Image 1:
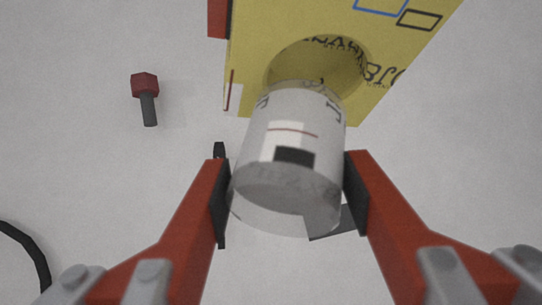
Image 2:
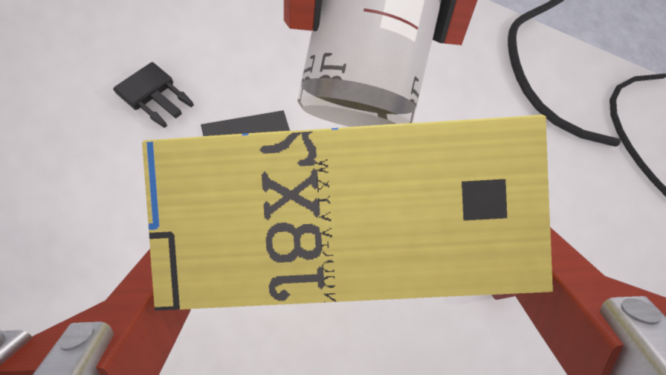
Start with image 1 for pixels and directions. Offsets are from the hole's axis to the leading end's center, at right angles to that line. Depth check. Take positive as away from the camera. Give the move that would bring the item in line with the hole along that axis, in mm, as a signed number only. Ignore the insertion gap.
-5.1

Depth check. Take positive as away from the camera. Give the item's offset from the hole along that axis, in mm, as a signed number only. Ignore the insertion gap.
+5.1

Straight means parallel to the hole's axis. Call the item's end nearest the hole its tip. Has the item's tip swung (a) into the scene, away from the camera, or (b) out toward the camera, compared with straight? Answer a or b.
a

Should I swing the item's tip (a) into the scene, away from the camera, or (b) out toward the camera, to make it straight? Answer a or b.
b

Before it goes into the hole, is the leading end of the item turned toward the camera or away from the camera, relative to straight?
away

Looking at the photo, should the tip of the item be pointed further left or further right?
It should be pointed further left.

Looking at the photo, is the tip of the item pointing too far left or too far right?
It's pointing too far right.

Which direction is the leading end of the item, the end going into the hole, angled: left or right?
right

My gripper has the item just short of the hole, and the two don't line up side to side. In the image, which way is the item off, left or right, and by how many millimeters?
Left, 8.9 mm

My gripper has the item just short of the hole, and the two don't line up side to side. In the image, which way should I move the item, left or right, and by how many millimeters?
Right, 8.9 mm

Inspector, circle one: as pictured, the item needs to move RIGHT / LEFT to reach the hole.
Right
